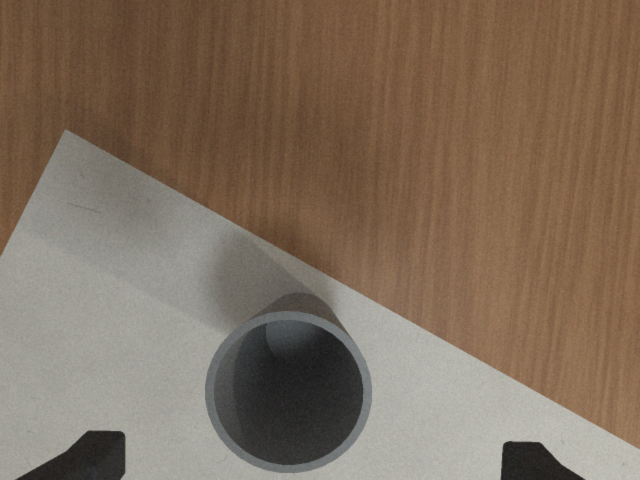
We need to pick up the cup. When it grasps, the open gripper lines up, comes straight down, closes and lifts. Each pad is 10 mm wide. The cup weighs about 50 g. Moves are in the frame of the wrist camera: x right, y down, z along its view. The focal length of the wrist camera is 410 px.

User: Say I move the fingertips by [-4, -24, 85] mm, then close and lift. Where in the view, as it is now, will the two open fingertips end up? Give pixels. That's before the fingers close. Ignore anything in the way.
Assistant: [202, 308] and [413, 314]

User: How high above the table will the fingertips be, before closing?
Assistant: 50 mm

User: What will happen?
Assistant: It's held firmly, and lifts cleanly.
